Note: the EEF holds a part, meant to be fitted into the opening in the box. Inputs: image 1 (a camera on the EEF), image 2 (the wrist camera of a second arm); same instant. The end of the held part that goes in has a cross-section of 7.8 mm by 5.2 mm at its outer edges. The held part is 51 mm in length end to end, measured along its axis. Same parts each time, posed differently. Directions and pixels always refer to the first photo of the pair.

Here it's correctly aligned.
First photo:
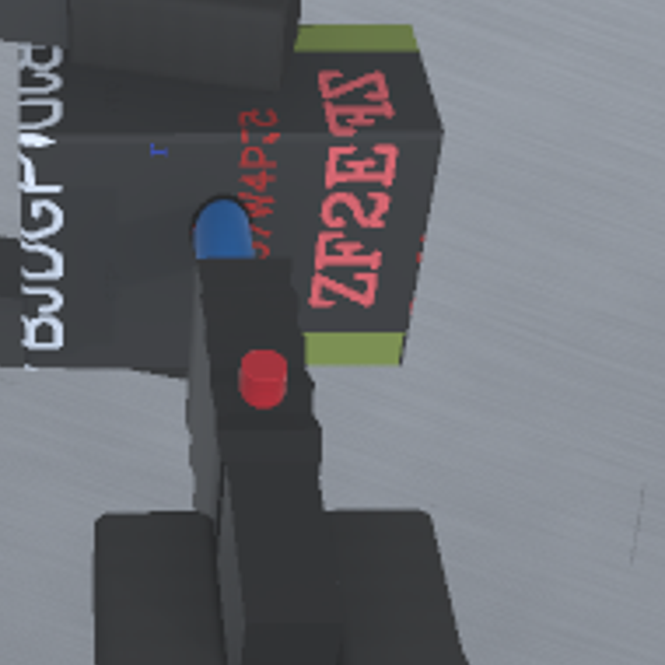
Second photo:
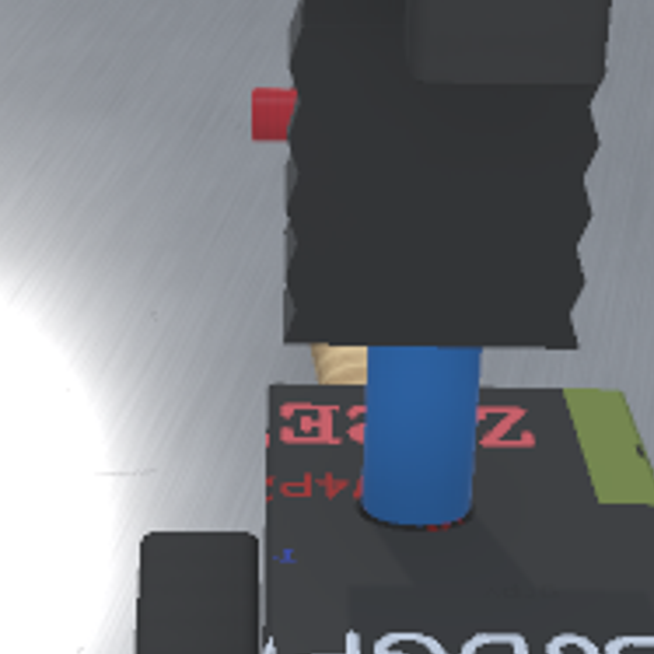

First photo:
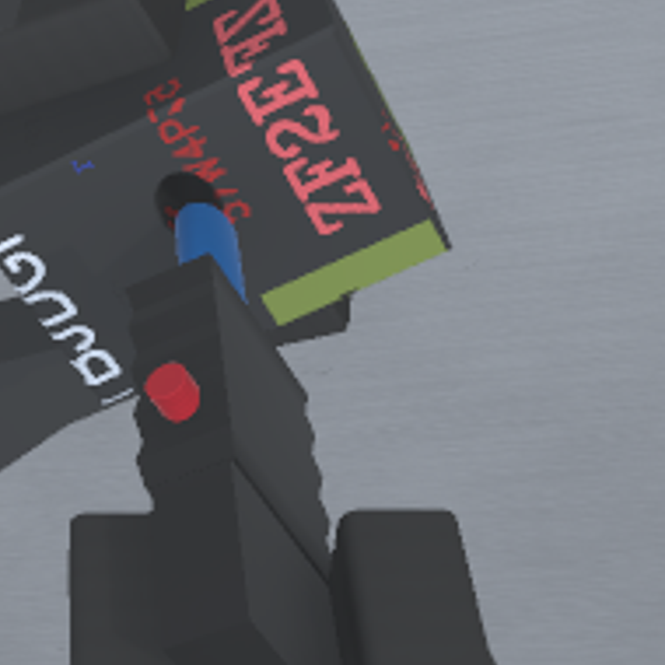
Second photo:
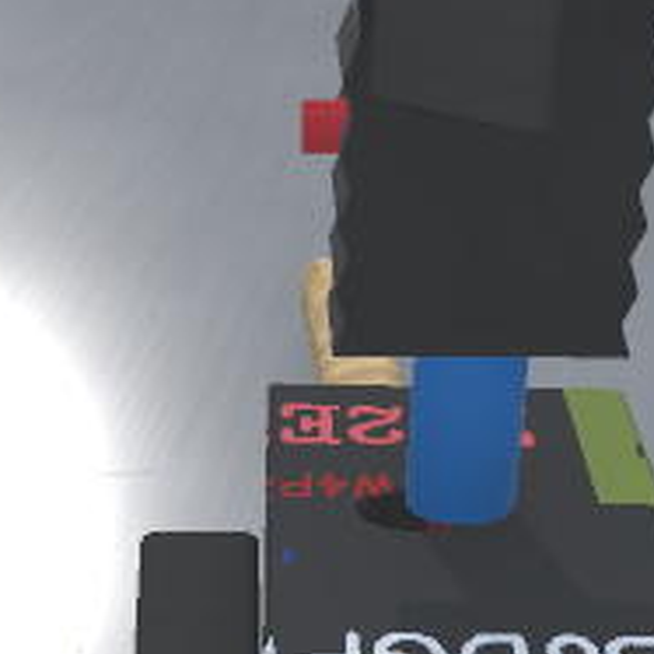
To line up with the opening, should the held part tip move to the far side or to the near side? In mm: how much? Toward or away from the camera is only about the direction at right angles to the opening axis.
near side, 3.0 mm
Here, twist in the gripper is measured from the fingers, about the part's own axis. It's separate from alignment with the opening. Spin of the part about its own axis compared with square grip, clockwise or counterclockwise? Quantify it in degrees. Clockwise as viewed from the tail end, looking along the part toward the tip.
counterclockwise, 30°
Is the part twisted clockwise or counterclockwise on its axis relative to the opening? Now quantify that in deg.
counterclockwise, 1°
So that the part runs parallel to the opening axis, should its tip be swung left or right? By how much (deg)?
left, 4°
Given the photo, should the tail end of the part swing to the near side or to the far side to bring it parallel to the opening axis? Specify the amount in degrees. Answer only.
near side, 1°
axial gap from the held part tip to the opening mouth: 0.3 mm
